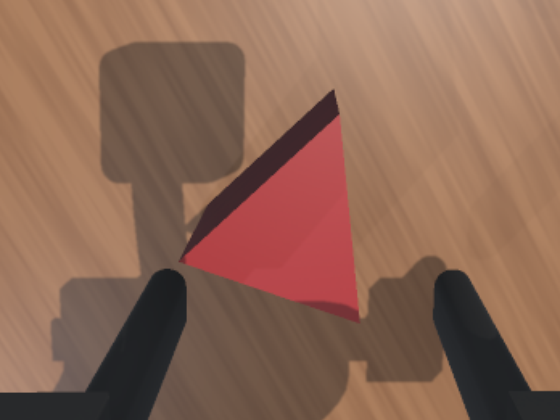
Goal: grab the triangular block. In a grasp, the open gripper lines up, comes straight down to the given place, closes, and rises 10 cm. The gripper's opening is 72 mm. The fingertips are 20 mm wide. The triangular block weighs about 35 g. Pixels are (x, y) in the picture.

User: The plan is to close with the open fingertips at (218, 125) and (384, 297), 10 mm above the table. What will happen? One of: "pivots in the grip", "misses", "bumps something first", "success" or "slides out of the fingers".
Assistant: success
